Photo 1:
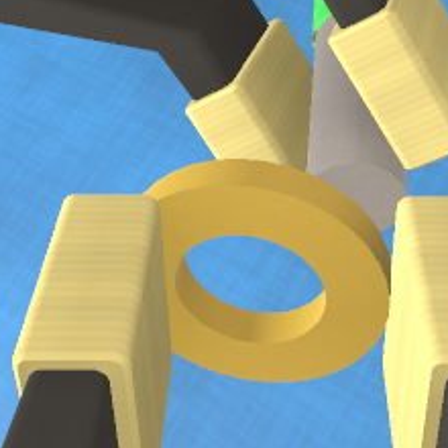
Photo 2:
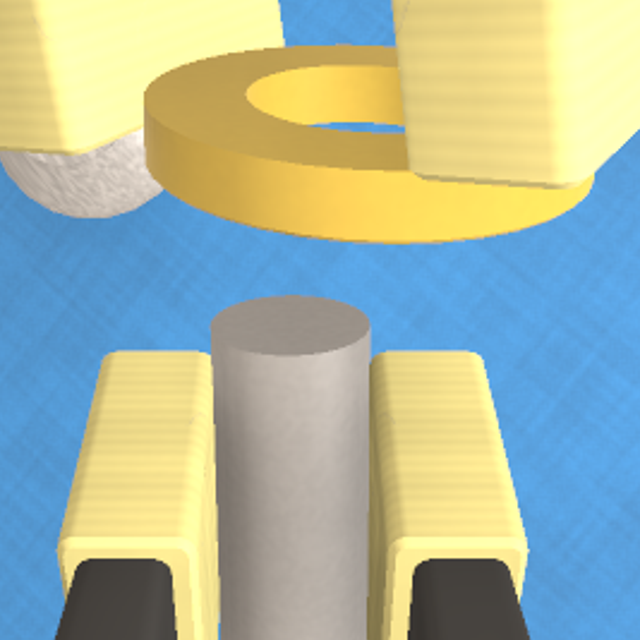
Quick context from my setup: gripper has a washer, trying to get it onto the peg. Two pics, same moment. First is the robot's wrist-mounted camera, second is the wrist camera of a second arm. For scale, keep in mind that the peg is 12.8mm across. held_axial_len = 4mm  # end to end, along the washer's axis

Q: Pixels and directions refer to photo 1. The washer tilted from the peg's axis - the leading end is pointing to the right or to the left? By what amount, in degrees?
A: right, 5°
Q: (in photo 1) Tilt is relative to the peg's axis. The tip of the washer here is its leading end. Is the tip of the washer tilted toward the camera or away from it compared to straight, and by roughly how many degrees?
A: Away from the camera, 4°
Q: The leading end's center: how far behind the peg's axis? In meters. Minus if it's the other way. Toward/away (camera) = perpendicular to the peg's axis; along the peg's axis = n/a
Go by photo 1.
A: -0.007
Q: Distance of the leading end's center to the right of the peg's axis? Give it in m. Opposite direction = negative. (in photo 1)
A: -0.011
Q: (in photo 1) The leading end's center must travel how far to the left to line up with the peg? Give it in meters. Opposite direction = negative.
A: -0.011
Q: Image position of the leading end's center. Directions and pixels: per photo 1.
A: x=256, y=261
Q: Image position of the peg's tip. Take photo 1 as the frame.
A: x=356, y=200
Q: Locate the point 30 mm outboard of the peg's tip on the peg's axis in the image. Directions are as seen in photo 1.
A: x=355, y=423
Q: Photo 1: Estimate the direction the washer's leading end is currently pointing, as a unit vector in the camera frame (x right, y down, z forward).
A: [0.16, -0.54, 0.82]
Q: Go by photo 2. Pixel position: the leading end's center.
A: x=366, y=157
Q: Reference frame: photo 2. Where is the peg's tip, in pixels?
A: x=290, y=323
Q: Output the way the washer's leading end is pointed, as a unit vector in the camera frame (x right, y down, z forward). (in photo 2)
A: [-0.02, 0.93, 0.36]
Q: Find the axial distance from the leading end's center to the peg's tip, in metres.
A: 0.016 m
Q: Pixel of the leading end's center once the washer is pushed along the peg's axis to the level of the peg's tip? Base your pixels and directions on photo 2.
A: x=364, y=386
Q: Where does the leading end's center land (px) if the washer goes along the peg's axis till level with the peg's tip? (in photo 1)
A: x=269, y=156
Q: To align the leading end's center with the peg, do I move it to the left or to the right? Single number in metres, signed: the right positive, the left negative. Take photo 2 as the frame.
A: -0.006
